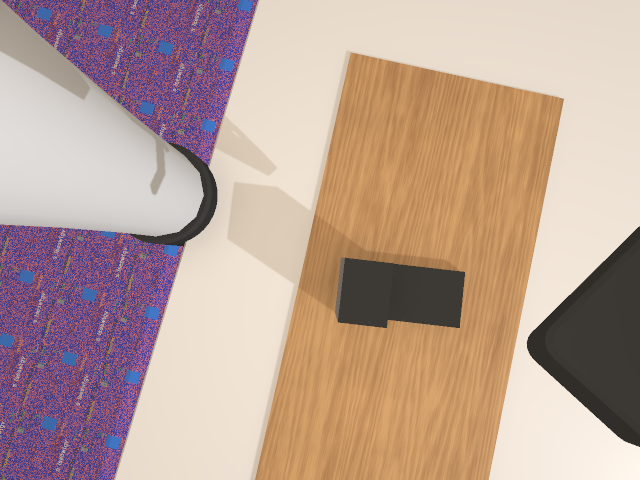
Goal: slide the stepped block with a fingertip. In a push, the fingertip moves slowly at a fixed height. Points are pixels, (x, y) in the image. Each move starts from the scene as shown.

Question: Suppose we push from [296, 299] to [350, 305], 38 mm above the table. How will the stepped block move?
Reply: It slides, and turns counterclockwise by about 10° (seen from above).

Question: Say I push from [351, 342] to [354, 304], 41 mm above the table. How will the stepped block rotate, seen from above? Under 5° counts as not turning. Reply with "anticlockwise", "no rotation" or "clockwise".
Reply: clockwise

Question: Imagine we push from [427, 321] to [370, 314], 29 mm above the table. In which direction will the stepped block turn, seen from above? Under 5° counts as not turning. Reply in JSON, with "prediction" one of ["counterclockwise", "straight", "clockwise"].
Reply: {"prediction": "clockwise"}

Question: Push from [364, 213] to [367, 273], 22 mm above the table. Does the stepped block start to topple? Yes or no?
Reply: No

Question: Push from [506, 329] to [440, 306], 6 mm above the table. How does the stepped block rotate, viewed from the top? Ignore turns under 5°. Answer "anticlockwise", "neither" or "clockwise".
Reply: neither

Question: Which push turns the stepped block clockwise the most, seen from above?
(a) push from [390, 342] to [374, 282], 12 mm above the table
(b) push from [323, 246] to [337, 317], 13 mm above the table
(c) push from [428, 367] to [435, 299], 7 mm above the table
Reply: (a)
